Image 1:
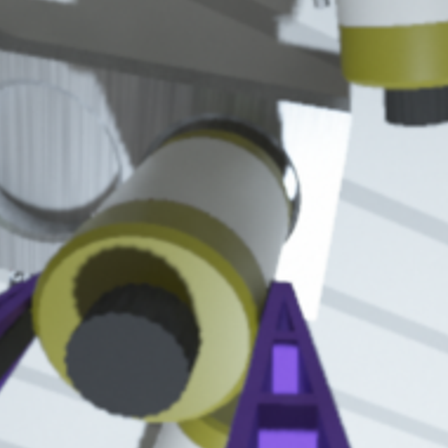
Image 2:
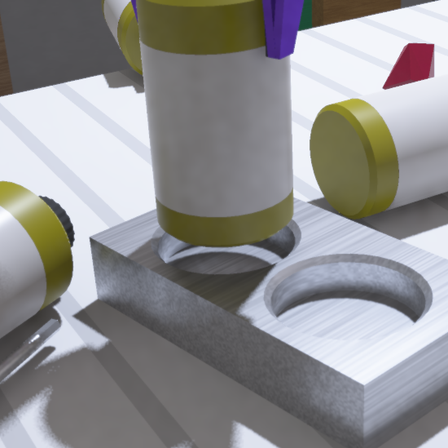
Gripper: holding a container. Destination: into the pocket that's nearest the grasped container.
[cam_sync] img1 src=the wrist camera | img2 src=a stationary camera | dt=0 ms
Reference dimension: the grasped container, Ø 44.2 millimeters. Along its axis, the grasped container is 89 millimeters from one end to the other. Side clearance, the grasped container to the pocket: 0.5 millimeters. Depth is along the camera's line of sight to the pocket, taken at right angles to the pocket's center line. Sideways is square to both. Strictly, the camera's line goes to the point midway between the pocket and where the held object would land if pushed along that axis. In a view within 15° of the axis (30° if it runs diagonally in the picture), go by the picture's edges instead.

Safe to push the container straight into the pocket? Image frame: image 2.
Yes. It's lined up and straight, so guide it straight in.
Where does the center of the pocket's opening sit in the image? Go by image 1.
[220, 196]
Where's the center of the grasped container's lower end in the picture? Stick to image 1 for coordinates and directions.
[215, 204]
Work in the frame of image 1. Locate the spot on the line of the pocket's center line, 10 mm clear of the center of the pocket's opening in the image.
[214, 207]
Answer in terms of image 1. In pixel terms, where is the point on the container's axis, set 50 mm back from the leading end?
[176, 276]
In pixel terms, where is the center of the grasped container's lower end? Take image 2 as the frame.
[225, 218]
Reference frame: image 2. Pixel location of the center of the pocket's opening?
[226, 236]
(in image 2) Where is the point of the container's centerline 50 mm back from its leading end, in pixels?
[216, 68]
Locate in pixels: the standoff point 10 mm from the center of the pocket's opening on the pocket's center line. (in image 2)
[224, 209]
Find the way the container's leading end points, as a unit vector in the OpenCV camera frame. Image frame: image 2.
[0.05, 0.86, 0.51]
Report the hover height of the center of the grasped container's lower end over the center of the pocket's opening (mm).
6.8 mm
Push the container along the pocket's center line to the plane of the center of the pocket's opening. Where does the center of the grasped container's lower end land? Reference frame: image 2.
[226, 236]
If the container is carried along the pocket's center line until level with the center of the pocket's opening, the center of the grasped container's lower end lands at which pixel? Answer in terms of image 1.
[219, 197]
